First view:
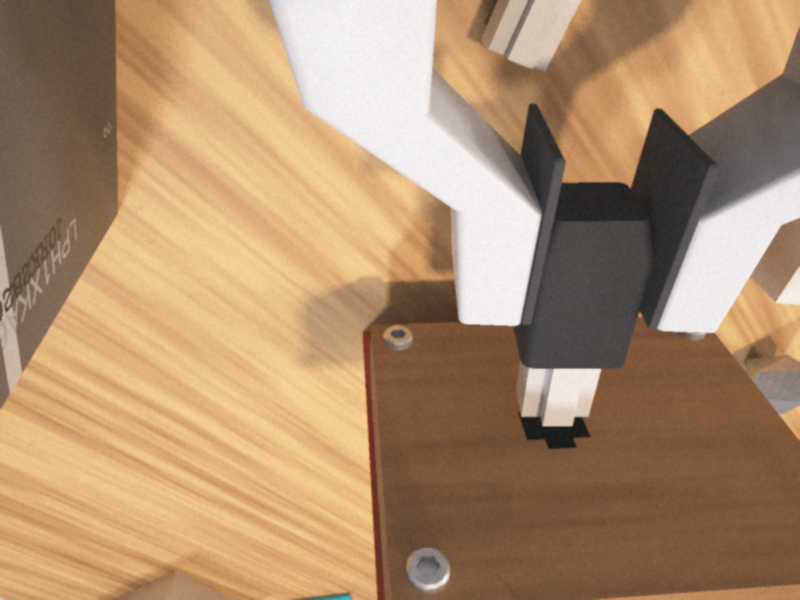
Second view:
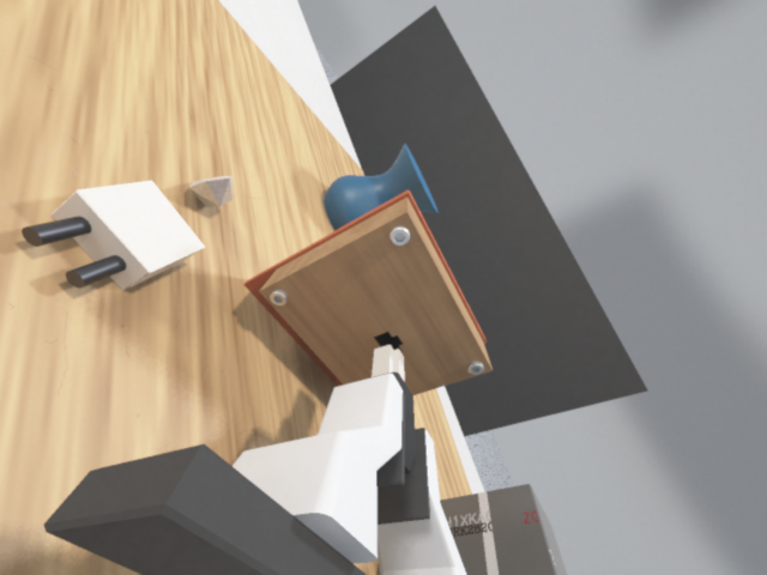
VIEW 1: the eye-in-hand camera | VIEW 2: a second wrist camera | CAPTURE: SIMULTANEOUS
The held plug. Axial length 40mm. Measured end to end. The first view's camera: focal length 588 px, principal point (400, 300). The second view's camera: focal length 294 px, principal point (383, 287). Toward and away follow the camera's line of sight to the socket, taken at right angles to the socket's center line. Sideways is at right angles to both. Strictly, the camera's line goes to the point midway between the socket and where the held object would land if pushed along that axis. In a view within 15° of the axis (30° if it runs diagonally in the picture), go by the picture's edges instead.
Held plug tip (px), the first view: (551, 403)
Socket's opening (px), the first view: (553, 424)
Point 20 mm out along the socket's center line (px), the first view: (576, 342)
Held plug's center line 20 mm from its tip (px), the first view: (568, 316)
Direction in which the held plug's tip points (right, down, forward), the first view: [0.01, 0.80, 0.61]
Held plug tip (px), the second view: (388, 356)
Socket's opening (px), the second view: (388, 344)
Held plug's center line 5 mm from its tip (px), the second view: (388, 366)
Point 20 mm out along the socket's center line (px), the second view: (385, 384)
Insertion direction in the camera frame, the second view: [0.07, -0.52, 0.85]
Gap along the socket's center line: 0.53 cm
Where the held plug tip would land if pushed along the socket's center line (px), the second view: (389, 346)
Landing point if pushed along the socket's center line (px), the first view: (545, 422)
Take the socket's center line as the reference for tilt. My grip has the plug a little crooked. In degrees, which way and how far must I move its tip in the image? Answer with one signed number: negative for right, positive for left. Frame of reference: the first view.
3°
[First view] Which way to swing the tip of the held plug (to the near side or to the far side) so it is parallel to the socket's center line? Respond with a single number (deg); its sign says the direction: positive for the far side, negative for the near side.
-1
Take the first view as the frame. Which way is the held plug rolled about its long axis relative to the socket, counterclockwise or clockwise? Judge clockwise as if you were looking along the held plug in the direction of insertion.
Clockwise
